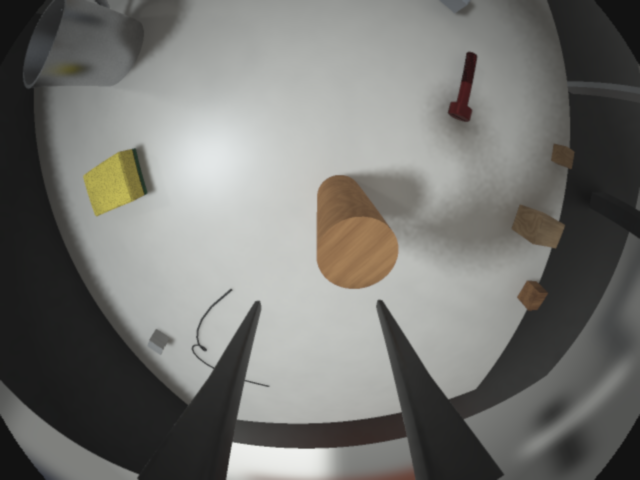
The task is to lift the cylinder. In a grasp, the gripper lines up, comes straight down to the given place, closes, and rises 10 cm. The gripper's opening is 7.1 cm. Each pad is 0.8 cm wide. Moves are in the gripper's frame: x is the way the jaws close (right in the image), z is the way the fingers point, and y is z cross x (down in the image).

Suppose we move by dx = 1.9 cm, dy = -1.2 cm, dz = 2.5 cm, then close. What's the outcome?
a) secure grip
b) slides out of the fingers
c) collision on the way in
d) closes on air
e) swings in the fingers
b

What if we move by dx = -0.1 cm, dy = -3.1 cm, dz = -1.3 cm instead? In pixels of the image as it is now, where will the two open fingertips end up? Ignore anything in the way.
[244, 276] and [388, 275]

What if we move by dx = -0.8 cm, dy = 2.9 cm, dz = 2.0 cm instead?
[261, 313] and [355, 313]

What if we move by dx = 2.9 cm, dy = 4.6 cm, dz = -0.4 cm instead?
[310, 354] and [404, 348]

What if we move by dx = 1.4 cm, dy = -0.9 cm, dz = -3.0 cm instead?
[273, 331] and [416, 326]

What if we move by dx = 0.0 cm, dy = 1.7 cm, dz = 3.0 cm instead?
[272, 294] and [365, 293]

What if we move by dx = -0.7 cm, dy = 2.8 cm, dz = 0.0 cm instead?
[257, 332] and [360, 333]

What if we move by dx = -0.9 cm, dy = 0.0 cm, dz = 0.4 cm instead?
[249, 299] and [361, 299]

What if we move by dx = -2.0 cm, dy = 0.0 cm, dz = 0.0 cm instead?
[231, 302] and [344, 304]
